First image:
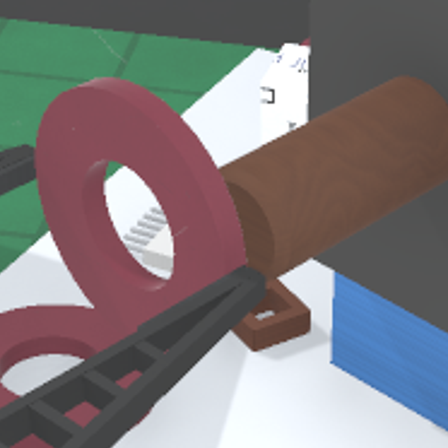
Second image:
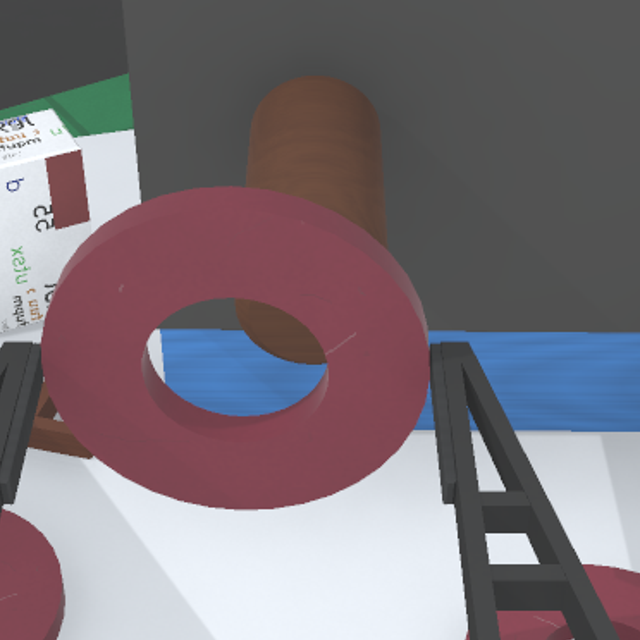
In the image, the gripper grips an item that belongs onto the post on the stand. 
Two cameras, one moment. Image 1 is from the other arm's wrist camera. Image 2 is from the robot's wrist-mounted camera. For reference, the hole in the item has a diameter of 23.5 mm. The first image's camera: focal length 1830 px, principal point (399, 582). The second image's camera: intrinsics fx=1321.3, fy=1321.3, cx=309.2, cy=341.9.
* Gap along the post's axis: 12 mm
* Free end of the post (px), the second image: (312, 313)
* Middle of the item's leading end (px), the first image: (149, 215)
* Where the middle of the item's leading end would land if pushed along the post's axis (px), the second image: (243, 291)
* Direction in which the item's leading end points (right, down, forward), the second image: [0.04, -0.62, 0.78]
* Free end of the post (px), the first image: (238, 228)
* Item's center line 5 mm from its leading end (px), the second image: (235, 372)
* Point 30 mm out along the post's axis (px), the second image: (310, 466)
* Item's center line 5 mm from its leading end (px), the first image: (127, 225)
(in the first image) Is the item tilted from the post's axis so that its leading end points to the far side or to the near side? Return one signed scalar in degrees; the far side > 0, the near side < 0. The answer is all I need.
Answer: -0.6
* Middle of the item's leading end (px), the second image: (238, 347)
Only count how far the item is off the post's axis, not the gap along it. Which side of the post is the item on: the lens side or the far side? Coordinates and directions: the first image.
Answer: the far side
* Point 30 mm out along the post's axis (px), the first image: (111, 297)
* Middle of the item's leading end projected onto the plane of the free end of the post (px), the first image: (200, 189)
